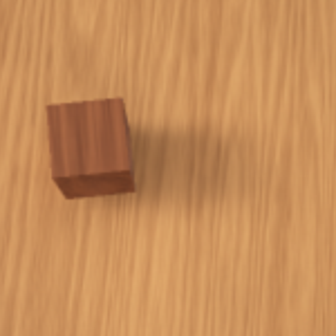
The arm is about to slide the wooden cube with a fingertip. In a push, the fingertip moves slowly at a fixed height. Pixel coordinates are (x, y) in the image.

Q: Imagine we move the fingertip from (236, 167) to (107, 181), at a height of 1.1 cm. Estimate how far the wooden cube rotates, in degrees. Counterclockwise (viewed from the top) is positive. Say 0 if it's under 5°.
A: -40
